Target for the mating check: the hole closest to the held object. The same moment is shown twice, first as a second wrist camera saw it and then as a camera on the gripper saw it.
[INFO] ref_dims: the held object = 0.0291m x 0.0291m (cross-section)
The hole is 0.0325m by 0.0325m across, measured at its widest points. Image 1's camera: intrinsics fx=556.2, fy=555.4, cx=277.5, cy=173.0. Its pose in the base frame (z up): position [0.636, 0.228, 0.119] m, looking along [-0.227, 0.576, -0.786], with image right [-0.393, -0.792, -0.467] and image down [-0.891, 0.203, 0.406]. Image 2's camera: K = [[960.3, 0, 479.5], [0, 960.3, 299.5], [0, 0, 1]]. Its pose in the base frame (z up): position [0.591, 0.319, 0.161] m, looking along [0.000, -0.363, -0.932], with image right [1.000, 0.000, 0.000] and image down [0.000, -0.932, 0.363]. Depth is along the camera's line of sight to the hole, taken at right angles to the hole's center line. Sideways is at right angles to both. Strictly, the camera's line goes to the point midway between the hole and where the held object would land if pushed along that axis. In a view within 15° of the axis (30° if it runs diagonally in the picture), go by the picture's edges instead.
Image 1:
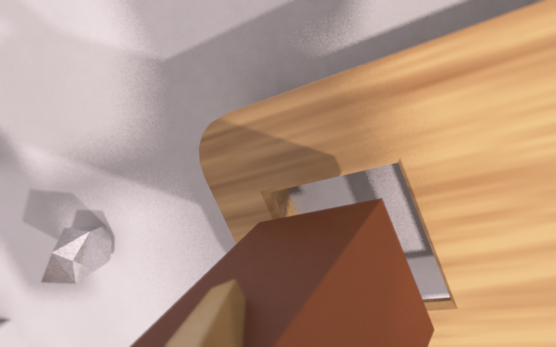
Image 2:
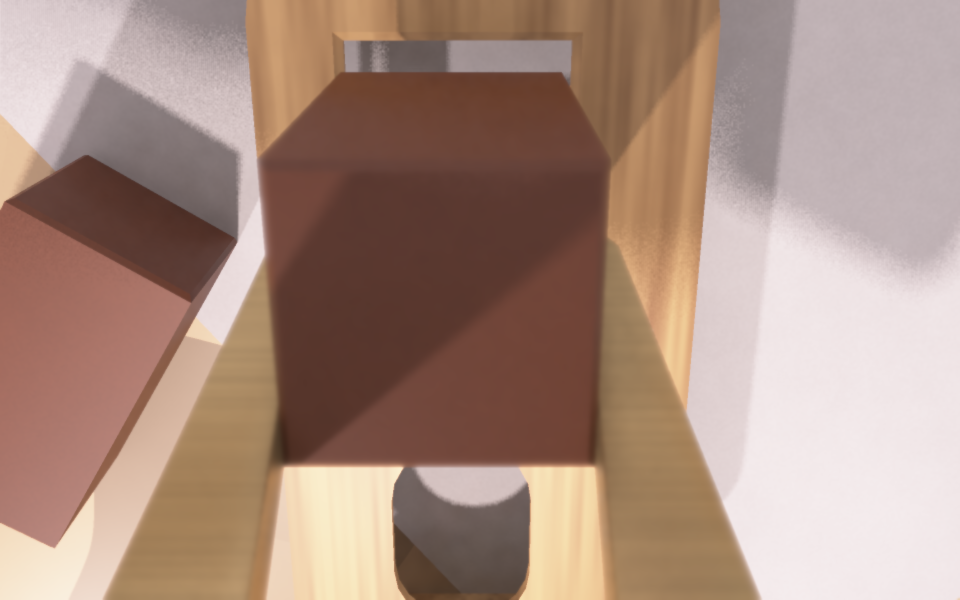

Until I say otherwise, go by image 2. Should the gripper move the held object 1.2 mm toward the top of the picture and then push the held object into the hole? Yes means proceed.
Yes. It's already straight, so go ahead.

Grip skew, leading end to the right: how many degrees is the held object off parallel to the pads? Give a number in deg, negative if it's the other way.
0
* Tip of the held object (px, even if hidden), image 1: (344, 271)
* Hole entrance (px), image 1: (353, 247)
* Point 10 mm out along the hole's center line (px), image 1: (336, 271)
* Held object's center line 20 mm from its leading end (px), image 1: (302, 332)
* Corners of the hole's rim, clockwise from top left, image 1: (266, 195), (396, 165), (449, 304), (319, 313)
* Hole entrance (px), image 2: (458, 155)
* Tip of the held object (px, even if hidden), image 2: (452, 178)
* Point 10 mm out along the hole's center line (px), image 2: (456, 171)
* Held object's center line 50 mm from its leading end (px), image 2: (437, 315)
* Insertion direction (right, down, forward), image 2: [0.00, -0.36, 0.93]
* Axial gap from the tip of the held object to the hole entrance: 9.0 mm
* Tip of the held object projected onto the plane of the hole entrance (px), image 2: (454, 163)
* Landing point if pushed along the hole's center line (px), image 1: (359, 248)

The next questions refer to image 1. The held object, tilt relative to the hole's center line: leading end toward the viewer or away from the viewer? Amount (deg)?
0 degrees
